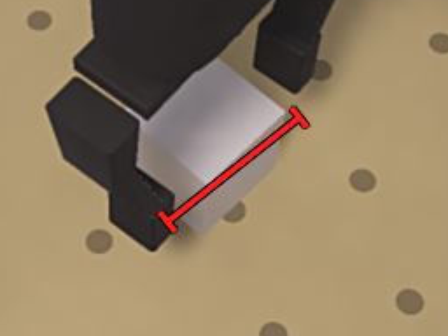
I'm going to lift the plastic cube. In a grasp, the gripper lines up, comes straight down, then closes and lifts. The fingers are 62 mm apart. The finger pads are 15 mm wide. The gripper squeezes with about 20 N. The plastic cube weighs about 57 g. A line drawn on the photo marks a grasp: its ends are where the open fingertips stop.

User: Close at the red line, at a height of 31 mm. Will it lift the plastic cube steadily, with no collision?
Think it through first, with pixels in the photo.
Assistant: Open fingertips: (167, 221) and (299, 117)
Way in: clear.
The fingers overlap it by 9 mm from their tips.
Width at the pads: 39 mm
Once gripped, the pads press on it head-on.
Weight: about 57 g
Center of mass: (201, 141), 18 mm horizontally from the middle of where it's gripped
The pads can hold that.
Answer: Yes
